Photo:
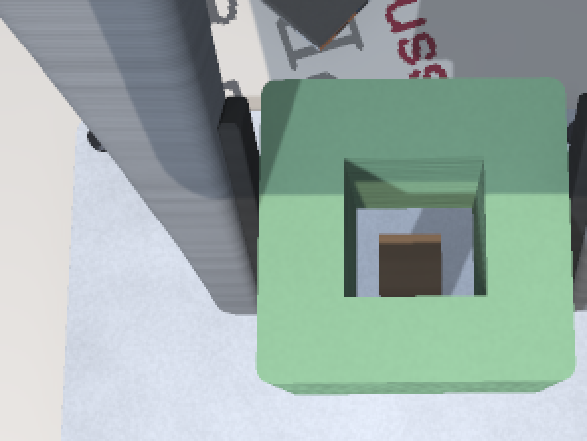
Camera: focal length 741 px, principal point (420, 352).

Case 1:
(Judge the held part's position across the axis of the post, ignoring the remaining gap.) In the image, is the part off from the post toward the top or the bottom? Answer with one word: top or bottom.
bottom
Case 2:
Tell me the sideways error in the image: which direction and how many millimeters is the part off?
Right, 1 mm
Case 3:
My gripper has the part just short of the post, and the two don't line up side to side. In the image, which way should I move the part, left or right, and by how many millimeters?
Left, 1 mm
